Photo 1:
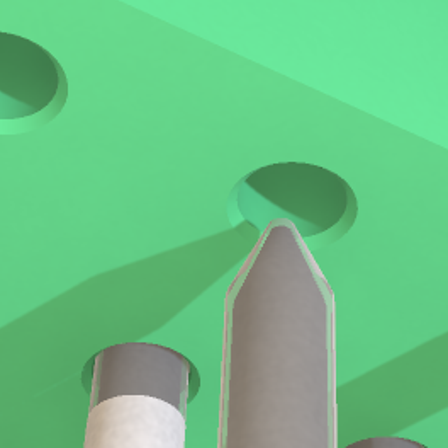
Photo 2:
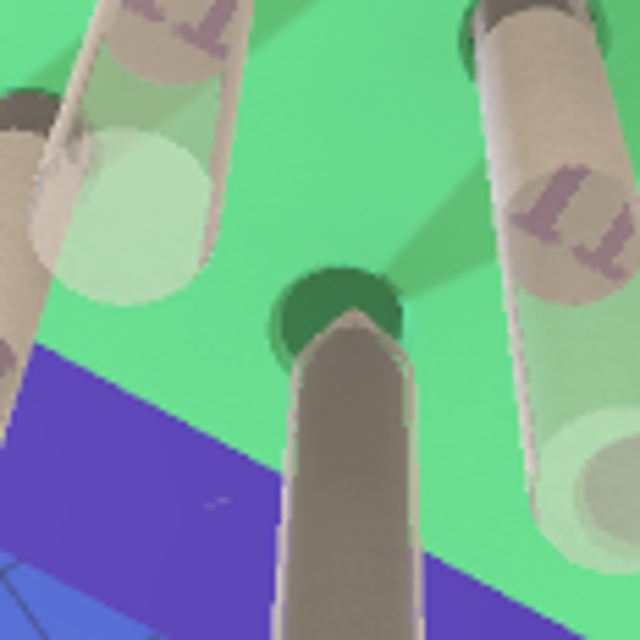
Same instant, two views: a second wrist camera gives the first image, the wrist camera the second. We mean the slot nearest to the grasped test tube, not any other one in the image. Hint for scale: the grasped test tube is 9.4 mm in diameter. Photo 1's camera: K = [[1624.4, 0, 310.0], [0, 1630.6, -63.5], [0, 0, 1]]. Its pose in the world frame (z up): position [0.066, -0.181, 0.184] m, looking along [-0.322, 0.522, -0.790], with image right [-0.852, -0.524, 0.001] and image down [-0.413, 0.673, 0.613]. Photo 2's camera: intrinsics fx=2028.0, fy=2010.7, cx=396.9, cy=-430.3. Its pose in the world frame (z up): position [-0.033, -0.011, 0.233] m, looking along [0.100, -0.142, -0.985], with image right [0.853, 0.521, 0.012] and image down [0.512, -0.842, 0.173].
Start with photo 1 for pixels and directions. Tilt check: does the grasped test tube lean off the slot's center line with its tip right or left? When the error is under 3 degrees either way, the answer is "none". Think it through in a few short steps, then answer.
Tip at (281, 226)
20 mm back along its center line: (277, 415)
If it were straight, that would be at (277, 415)
The difference has a component of 0.0 px left
At about 12.49 px/mm, that's 0.0 / 12.49 = 0.0 mm
Its back end leans asin(0.0 / 20) = 0° that way
Answer: none
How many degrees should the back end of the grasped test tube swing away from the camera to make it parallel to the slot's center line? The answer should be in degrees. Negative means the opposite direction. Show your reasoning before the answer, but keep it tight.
If it were straight, the grasped test tube would be seen about 48° from end-on
It's seen about 48° from end-on
Its back end leans 48 - 48 = 0°
Answer: 0
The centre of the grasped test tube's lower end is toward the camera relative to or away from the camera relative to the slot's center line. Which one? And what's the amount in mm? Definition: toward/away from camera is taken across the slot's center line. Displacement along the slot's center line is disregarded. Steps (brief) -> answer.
Photo 1: tip at (281, 226), slot at (292, 208)
Photo 2: tip at (353, 323), slot at (341, 329)
Let g be the gap along the axis, d the offset away from photo 1's camera, and s the offset to the right in photo 1
s ≈ -0.9 mm
In photo 1 it looks 1.6 mm out along the axis: 0.73 g + 0.68 d = 1.6
In photo 2 it looks -0.5 mm out along the axis: 0.51 g - 0.86 d + 0.01 s = -0.5
Solving: g = 1.1 mm, d = 1.2 mm
Answer: Away, 1.2 mm
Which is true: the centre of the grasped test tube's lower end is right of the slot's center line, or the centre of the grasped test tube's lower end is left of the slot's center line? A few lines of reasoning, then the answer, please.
Tip at (281, 226), slot at (292, 208)
Gap along the axis ≈ 1.1 mm
Pushed straight in, it lands at (281, 217)
Its miss has a component of 10.5 px left
Scale that way ≈ 11.1 px/mm
Offset = 10.5 / 11.1 = 0.9 mm
Answer: Left
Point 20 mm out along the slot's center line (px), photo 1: (290, 395)
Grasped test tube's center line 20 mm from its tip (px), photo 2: (351, 477)
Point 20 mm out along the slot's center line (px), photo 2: (337, 483)
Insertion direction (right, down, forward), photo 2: [-0.01, -0.17, 0.98]
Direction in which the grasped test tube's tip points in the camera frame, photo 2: [-0.01, -0.17, 0.98]
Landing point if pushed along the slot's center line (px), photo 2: (353, 316)
